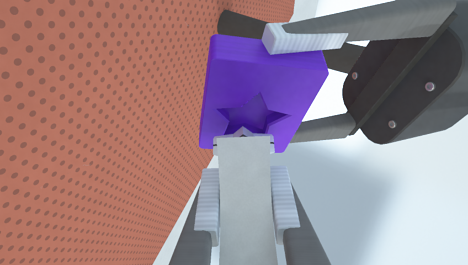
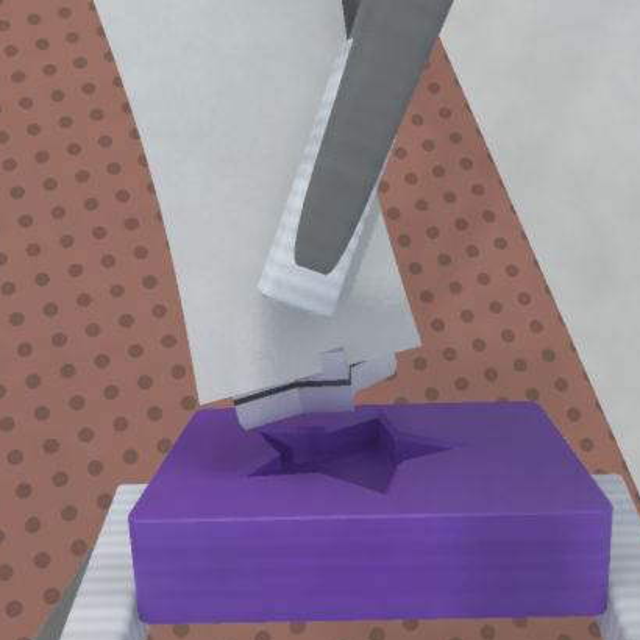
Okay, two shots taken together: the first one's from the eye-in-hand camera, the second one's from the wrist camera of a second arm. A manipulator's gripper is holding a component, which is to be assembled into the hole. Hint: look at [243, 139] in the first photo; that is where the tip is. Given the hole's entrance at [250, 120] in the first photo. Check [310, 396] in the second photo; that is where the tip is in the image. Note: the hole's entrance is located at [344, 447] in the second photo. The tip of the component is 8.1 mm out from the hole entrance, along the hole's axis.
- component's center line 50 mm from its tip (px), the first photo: [247, 243]
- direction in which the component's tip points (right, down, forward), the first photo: [-0.02, -0.91, 0.42]
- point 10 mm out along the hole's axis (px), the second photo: [342, 390]
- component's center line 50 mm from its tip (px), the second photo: [237, 91]
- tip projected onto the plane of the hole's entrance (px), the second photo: [312, 441]
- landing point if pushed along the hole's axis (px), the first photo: [242, 126]

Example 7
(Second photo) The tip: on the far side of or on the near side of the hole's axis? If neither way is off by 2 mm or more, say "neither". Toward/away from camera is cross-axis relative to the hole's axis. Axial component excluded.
far side

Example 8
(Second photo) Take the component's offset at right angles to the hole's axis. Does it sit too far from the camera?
Yes.

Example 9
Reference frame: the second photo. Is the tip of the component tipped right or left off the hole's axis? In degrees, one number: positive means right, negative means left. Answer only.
11

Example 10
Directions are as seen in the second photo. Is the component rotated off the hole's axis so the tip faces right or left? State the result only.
right

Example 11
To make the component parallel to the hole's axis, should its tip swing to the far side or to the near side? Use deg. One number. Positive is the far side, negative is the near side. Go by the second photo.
0

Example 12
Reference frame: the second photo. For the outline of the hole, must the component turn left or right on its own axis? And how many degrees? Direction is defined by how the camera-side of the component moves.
left, 13°

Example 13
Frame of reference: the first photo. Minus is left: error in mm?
-4 mm

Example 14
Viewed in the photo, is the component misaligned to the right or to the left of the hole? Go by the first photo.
Left
